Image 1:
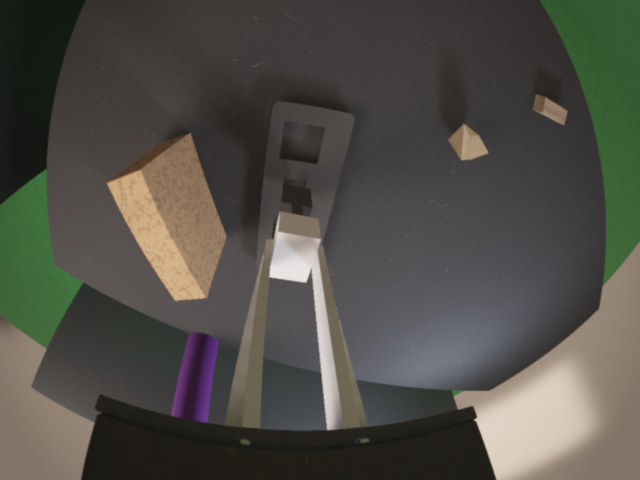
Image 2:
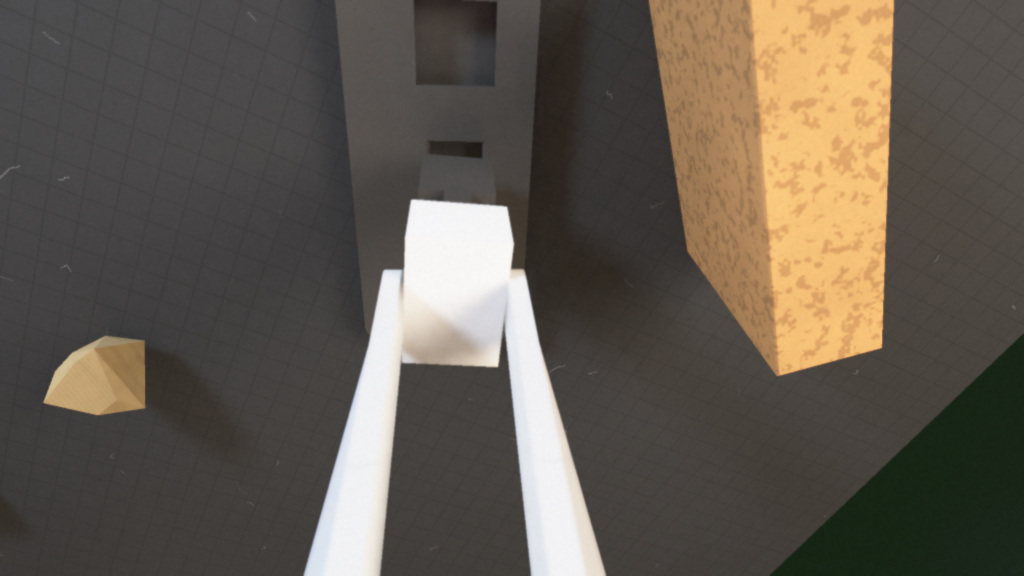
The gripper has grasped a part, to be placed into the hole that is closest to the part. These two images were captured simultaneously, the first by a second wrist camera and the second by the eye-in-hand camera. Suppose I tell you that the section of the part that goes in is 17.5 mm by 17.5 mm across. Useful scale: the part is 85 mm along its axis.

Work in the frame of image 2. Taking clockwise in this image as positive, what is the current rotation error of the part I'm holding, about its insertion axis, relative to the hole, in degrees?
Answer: +4°
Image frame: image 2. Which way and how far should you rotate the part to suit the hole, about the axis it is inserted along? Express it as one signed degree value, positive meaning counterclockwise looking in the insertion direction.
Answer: +4°
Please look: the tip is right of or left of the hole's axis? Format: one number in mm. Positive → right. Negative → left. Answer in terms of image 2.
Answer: -0.4
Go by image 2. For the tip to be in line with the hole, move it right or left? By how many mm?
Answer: 0.4 mm right
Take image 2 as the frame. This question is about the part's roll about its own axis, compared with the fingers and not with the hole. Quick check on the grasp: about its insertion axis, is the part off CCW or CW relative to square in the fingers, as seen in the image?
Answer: CW
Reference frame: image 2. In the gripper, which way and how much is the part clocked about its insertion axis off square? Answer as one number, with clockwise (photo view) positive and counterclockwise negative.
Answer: 4°
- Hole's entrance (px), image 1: (293, 189)
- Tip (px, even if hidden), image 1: (293, 193)
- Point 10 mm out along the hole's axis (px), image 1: (293, 194)
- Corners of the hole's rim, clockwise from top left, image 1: (284, 178), (306, 181), (302, 200), (281, 197)
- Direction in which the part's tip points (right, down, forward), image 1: [-0.07, -0.63, 0.77]
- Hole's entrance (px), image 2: (456, 169)
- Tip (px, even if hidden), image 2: (455, 179)
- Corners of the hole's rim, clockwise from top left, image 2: (429, 142), (482, 143), (481, 194), (430, 193)
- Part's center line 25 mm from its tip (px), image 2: (454, 206)
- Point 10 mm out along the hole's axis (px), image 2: (456, 178)
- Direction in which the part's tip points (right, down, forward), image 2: [-0.08, -0.50, 0.86]
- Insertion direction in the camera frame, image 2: [-0.08, -0.50, 0.86]
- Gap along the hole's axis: 8.7 mm
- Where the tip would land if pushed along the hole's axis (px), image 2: (454, 170)
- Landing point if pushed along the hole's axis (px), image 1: (294, 188)
